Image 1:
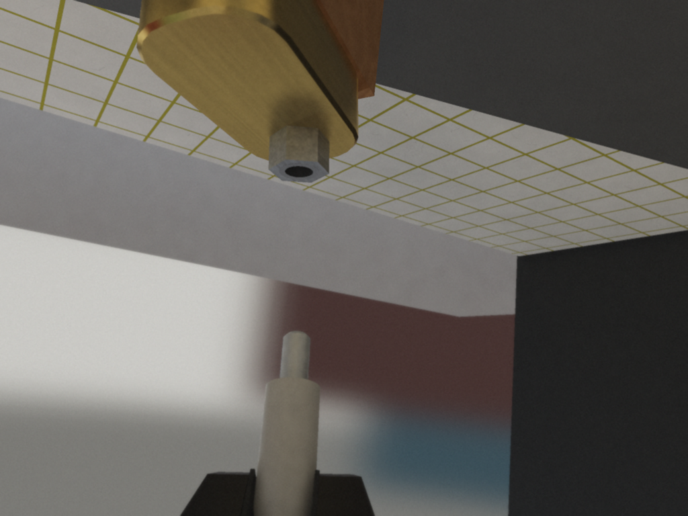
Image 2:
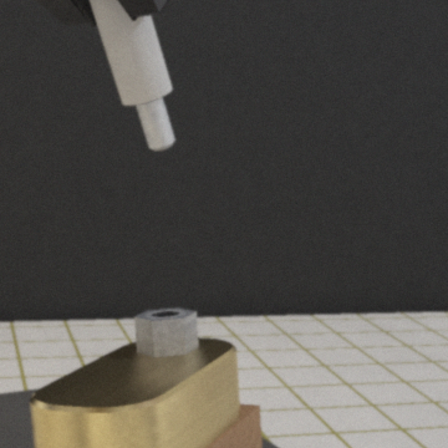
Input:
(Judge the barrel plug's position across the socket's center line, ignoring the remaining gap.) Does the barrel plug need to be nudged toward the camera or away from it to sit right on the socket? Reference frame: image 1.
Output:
Toward it
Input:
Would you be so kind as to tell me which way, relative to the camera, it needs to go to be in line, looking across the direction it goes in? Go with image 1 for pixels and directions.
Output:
Toward the camera
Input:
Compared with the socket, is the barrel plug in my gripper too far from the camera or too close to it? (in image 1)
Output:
It's too far from the camera.
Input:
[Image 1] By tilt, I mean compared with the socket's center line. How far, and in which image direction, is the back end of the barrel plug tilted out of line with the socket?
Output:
3° to the left
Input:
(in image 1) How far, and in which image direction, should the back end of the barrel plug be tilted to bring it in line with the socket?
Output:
3° to the right
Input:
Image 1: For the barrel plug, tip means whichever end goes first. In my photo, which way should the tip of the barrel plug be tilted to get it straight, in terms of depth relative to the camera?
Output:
Toward the camera
